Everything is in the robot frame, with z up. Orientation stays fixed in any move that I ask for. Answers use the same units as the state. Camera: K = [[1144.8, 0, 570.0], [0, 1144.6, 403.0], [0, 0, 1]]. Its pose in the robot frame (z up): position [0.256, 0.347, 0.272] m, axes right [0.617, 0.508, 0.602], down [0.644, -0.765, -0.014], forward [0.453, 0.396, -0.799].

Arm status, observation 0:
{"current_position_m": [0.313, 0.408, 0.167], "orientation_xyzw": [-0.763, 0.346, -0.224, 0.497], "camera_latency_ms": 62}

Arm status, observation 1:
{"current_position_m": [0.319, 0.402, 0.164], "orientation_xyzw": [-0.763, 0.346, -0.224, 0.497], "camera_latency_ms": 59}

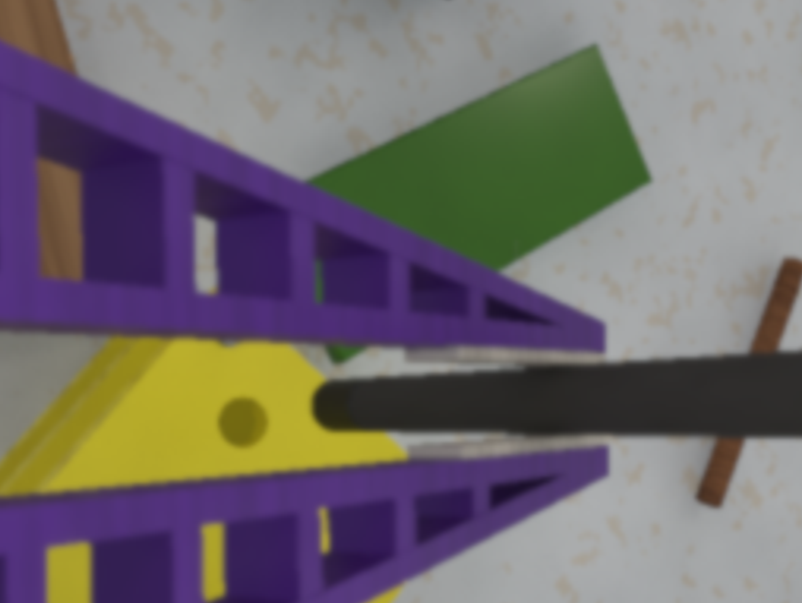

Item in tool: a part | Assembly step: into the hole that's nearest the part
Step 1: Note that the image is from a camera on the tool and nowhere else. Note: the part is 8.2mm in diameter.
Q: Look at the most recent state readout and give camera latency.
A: 59 ms
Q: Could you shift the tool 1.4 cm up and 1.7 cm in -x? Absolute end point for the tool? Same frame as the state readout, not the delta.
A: [0.302, 0.402, 0.178]
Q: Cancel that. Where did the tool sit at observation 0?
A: [0.313, 0.408, 0.167]
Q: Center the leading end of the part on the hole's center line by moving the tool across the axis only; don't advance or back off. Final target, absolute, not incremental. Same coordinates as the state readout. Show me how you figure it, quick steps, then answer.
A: Now at [0.319, 0.402, 0.164]
Move by [-0.001, -0.004, 0.000]
x: 0.319 - 0.001 = 0.318
y: 0.402 - 0.004 = 0.398
z: 0.164 + 0.000 = 0.164
Final answer: [0.318, 0.398, 0.164]
